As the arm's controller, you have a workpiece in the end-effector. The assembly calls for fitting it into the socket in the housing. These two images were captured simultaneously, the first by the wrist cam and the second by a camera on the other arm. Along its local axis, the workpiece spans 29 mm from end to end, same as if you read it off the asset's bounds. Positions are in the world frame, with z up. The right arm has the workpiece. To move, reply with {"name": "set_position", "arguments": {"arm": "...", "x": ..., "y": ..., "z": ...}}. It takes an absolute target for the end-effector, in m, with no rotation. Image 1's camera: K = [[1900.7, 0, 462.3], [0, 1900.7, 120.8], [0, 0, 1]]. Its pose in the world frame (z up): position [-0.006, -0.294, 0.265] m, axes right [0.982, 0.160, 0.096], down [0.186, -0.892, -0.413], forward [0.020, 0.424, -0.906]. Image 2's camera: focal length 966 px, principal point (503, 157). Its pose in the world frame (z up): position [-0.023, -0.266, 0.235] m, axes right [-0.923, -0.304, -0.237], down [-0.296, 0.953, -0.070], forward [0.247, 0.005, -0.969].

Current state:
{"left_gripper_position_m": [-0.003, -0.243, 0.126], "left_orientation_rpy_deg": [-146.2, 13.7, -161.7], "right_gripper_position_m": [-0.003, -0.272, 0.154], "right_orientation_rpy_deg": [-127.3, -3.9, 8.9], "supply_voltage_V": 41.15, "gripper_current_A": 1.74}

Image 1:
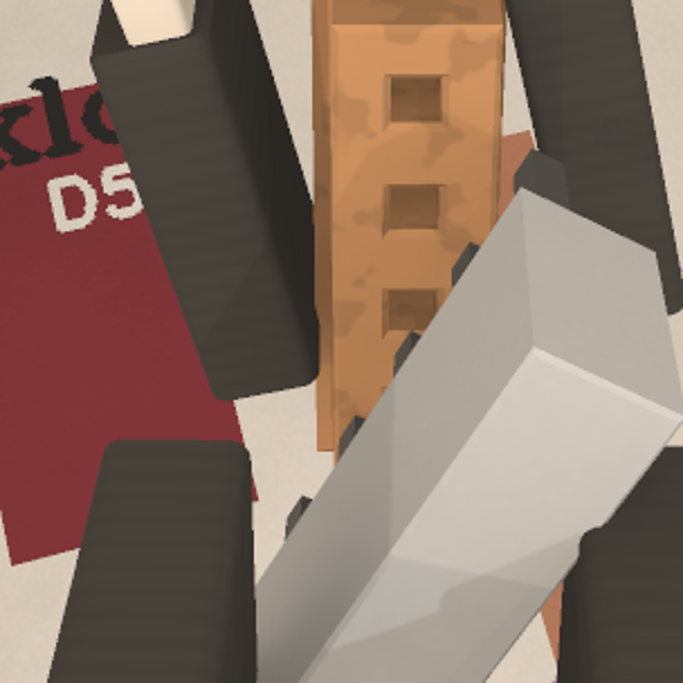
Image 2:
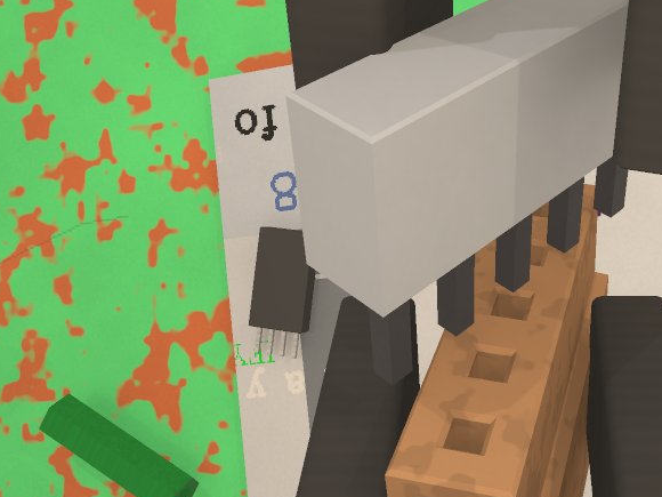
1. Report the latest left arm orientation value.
[-146.2, 13.7, -161.7]
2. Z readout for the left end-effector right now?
0.126
